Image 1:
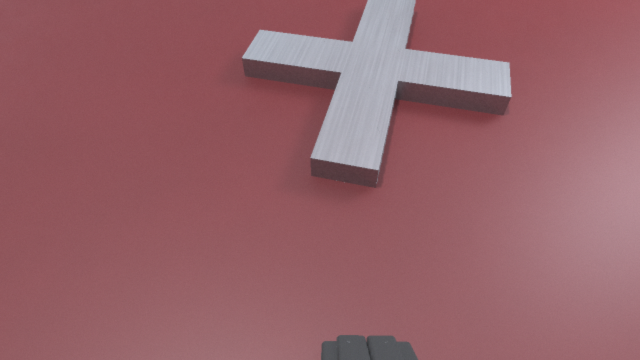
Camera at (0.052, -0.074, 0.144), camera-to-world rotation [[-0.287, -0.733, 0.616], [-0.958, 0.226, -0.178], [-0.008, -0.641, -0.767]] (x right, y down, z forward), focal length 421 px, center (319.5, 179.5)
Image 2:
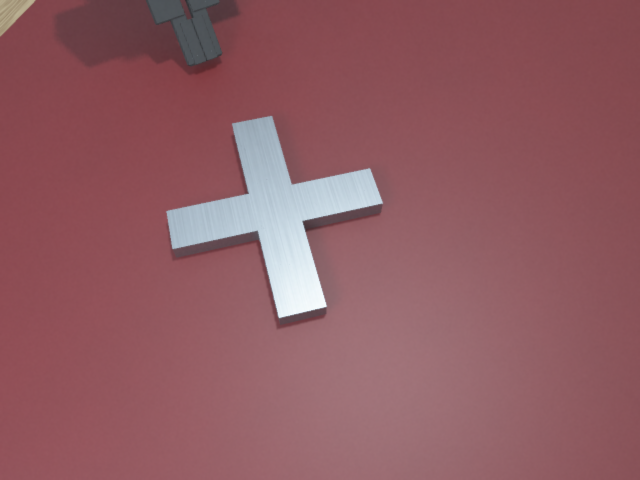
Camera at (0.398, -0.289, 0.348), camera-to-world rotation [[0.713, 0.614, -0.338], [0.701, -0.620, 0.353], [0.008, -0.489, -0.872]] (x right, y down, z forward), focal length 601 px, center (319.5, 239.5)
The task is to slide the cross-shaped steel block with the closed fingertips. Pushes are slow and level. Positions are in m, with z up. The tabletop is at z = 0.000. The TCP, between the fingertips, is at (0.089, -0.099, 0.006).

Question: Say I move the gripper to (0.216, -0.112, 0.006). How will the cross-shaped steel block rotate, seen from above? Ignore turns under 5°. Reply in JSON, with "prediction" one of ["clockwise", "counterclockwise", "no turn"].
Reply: {"prediction": "clockwise"}

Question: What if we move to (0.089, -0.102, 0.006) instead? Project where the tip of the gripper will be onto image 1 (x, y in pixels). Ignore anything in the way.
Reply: (374, 351)
